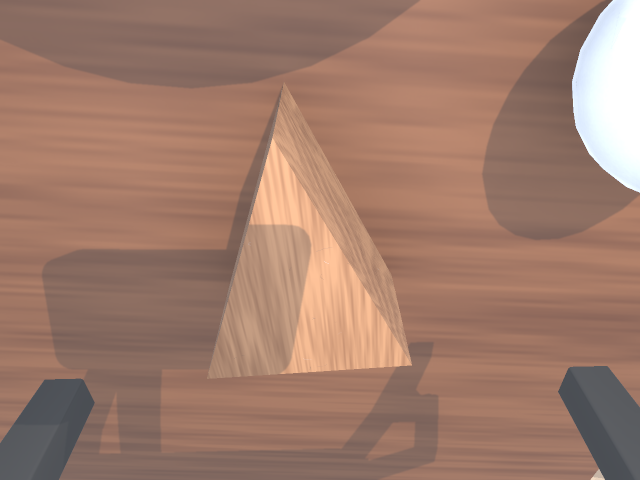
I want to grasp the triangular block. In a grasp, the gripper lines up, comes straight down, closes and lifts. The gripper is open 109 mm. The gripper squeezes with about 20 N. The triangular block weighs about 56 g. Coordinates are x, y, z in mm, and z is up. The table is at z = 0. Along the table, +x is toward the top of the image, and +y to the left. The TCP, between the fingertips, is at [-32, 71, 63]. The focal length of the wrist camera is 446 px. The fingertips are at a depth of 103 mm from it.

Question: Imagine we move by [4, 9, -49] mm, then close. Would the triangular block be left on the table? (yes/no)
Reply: no

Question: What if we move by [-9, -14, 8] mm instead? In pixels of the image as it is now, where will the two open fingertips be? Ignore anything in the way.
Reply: [146, 445] and [625, 434]

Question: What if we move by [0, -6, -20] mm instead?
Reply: [145, 327] and [552, 317]

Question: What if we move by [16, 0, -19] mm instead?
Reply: [102, 286] and [547, 275]

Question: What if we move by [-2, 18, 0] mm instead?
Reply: [13, 398] and [483, 387]
